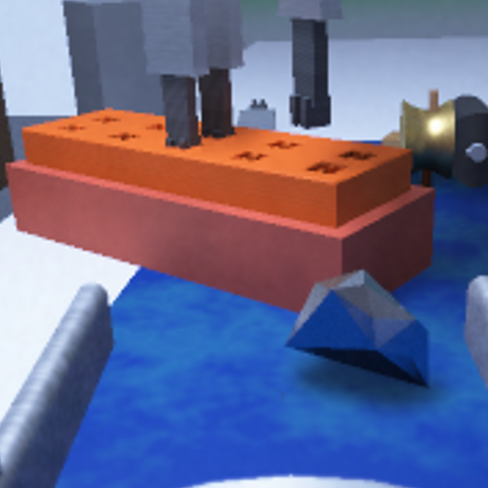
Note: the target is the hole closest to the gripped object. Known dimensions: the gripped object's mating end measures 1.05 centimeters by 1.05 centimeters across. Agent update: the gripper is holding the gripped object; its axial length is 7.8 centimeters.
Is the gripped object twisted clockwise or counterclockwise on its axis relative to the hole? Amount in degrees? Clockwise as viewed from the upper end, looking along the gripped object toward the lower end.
Unclear from this view: probably between 33° clockwise and 11° counterclockwise. I'd look again from closer, or from another side.
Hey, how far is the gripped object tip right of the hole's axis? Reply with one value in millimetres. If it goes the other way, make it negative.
-5
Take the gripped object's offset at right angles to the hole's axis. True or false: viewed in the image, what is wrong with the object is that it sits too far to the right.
False
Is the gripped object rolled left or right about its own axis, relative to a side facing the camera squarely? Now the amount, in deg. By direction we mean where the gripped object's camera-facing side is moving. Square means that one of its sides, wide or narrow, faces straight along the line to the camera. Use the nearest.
Hard to tell from this view: probably between 16° right and 60° right. A closer look or another angle would help.
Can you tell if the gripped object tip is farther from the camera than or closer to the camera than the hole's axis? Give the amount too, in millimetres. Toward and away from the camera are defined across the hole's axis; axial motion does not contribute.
Hard to tell from this view: somewhere between 6 mm closer and 10 mm farther. A closer look or another angle would help.
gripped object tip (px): [310, 125]
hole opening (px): [326, 167]
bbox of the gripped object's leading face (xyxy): [291, 121, 330, 129]
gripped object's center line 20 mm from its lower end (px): [309, 67]
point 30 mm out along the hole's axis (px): [325, 83]
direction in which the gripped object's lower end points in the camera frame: [0.04, 0.92, 0.40]
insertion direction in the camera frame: [0.04, 0.92, 0.40]
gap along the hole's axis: 15 mm
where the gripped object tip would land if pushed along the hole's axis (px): [311, 167]
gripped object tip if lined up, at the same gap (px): [325, 125]
